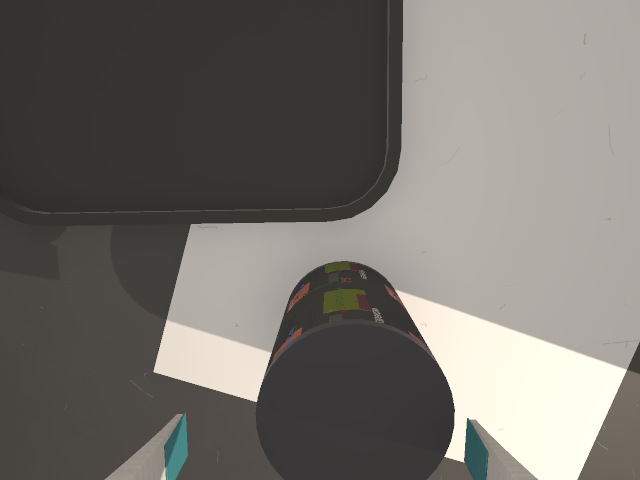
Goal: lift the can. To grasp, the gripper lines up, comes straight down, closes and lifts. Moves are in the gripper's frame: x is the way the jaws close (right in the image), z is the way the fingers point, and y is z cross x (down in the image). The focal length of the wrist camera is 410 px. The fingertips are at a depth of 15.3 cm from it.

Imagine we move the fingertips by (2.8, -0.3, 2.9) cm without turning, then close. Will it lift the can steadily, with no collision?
No
